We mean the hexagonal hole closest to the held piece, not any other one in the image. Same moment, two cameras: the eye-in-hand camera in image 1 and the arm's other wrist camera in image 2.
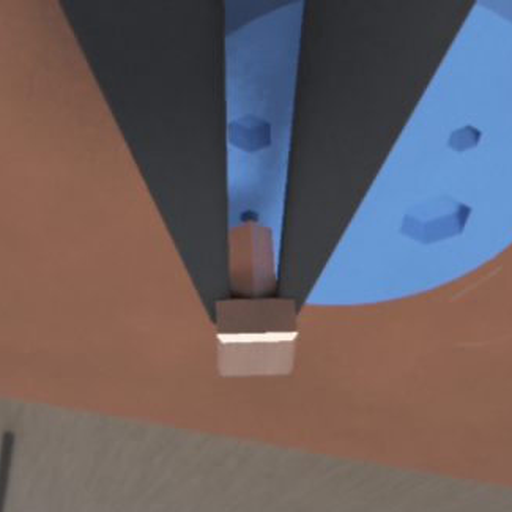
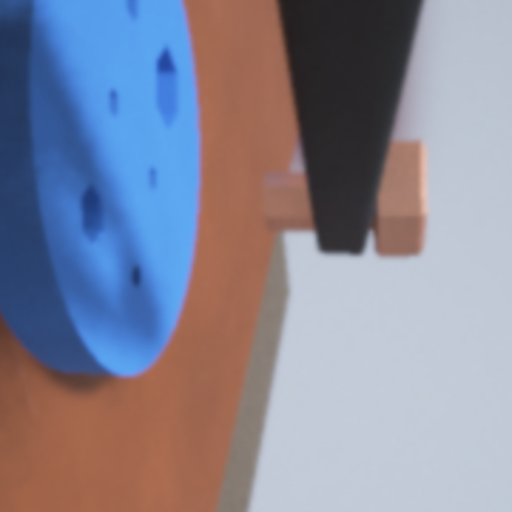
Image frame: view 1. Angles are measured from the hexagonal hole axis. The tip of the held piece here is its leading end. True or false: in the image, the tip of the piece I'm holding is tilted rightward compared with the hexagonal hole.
False

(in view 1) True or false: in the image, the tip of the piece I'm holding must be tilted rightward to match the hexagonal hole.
True

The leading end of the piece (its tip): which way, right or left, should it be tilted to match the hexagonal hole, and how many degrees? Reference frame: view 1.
Right, 4°

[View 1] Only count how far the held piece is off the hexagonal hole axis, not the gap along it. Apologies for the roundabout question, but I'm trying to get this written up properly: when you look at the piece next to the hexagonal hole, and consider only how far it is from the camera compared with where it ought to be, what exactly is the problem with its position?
It's too close to the camera

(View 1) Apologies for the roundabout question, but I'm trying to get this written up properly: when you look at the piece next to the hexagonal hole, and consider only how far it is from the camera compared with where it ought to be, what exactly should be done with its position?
Move it farther from the camera
